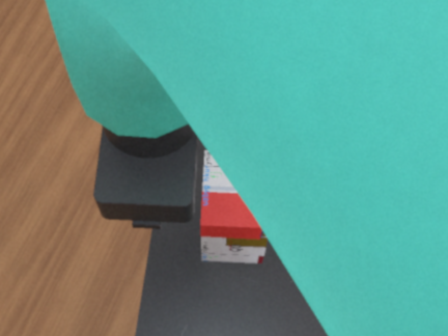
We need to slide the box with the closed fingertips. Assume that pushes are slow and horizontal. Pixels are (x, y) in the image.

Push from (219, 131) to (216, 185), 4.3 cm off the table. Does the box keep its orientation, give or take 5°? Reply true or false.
false
